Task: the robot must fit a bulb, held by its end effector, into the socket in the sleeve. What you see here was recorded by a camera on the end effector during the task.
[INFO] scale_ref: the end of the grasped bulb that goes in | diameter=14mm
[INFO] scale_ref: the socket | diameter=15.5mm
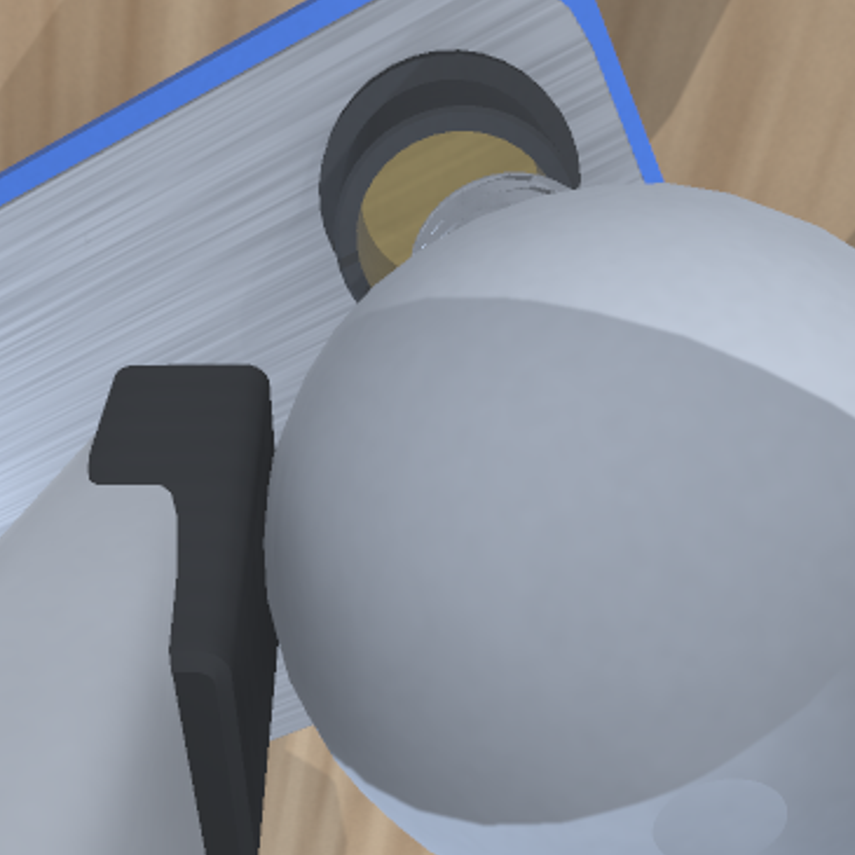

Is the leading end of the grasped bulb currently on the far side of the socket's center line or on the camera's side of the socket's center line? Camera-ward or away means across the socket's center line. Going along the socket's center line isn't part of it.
Far side
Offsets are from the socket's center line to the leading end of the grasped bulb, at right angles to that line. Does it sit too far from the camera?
Yes.
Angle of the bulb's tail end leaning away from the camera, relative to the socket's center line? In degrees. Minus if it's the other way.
8
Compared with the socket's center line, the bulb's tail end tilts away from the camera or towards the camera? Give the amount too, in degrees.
Away, 8 degrees
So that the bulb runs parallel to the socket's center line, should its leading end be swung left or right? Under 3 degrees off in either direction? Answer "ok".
ok
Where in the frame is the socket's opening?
(457, 235)
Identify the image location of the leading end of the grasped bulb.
(504, 264)
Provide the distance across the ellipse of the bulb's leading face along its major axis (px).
196 px
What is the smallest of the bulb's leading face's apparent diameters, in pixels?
173 px
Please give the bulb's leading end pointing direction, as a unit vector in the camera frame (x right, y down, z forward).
[-0.01, -0.55, 0.83]
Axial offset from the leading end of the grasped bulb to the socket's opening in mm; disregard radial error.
Can't tell exactly from nearly end-on: roughly 2 to 13 mm. A side view would settle it.
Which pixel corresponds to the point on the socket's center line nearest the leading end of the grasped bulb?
(463, 262)
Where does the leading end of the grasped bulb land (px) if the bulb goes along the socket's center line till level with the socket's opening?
(495, 237)
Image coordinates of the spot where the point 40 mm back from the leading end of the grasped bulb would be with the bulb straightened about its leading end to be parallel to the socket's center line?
(602, 556)
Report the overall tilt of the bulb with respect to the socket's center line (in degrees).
8 degrees
